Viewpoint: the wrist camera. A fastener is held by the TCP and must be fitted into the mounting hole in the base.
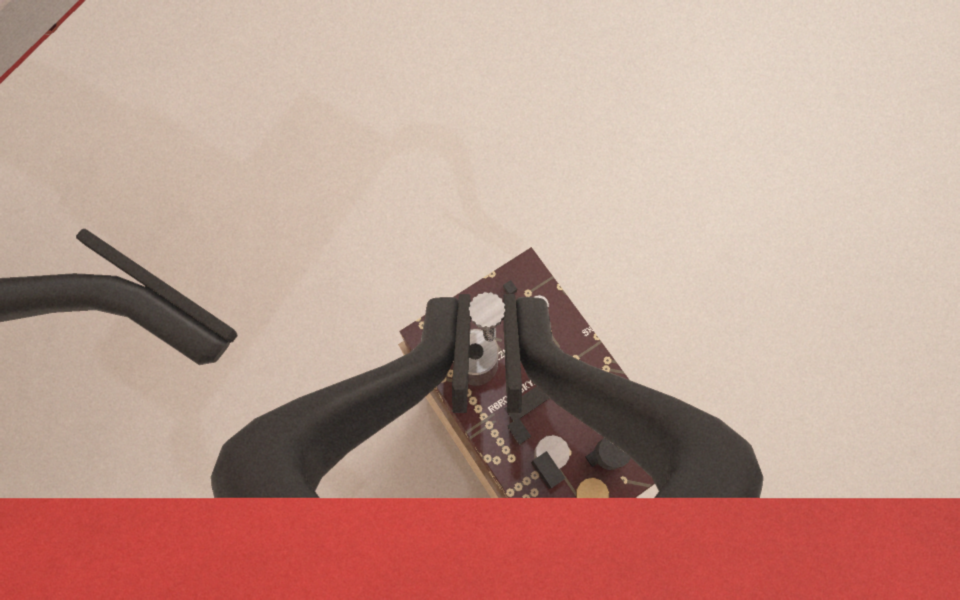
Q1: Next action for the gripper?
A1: Move the fastener 3.3 mm to the left and 2.5 mm toward the bottom of the picture. Then slide it straight in.
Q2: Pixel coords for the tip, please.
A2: [489, 335]
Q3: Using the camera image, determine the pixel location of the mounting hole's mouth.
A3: [475, 351]
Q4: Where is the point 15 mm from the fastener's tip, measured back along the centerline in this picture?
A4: [487, 317]
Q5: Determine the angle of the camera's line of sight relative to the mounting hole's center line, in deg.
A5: 13°
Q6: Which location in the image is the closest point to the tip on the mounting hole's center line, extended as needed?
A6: [474, 346]
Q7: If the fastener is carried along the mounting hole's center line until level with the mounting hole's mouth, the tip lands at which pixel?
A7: [489, 340]
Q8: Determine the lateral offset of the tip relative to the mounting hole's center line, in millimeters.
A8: 4.2 mm
